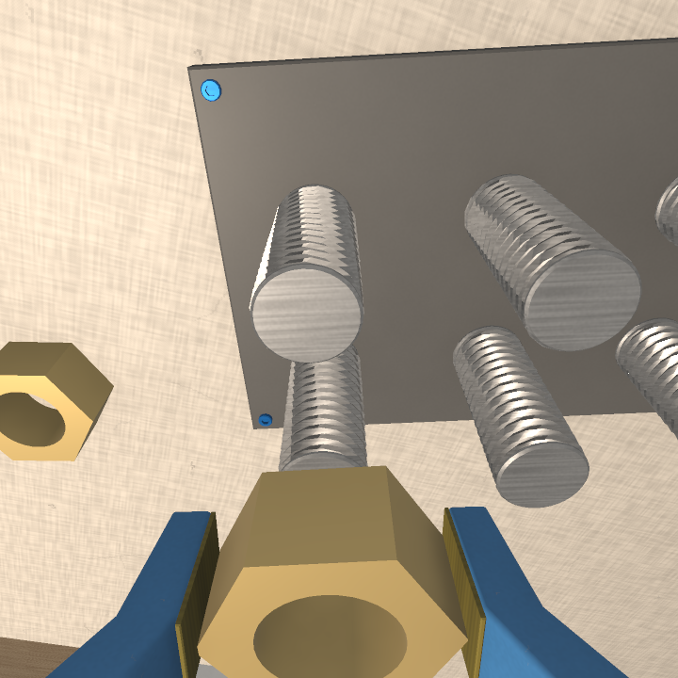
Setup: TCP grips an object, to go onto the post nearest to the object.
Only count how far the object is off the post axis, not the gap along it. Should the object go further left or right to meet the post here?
left

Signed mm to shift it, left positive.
2 mm

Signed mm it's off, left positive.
-2 mm

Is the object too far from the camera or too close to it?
Too close to the camera, by 14 mm.

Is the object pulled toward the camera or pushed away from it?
pulled

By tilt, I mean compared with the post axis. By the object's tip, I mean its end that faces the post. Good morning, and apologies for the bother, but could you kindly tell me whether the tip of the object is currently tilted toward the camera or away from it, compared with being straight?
Away
